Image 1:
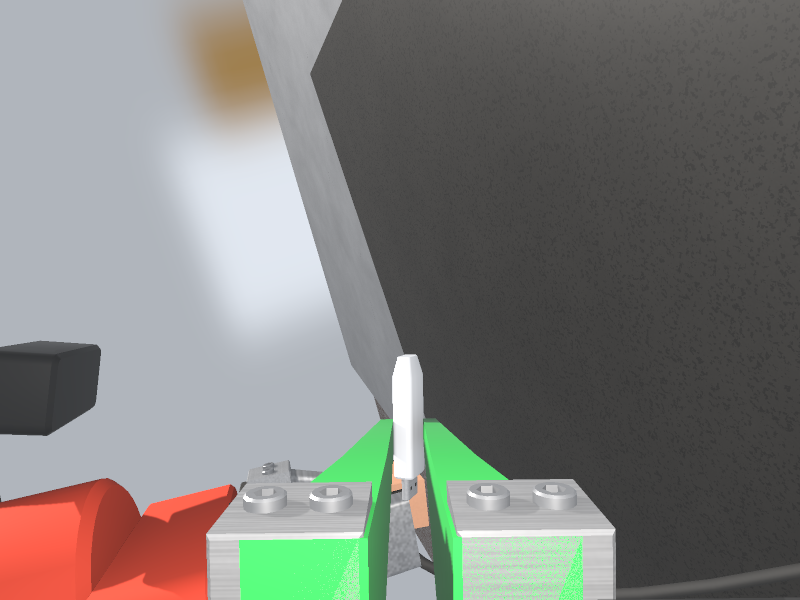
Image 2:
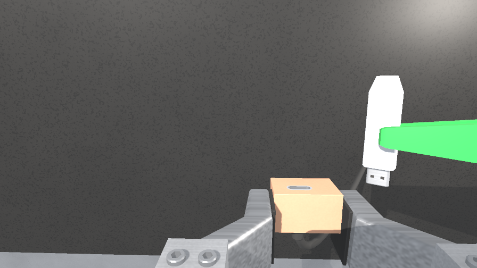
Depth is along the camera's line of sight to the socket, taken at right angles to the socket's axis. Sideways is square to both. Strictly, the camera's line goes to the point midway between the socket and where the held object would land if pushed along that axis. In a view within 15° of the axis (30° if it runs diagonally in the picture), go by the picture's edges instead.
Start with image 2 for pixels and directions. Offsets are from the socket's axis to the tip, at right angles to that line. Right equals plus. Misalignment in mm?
29.1 mm
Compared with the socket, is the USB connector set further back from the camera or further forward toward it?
Further back
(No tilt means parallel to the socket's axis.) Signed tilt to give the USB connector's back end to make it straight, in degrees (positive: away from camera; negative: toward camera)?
-5°
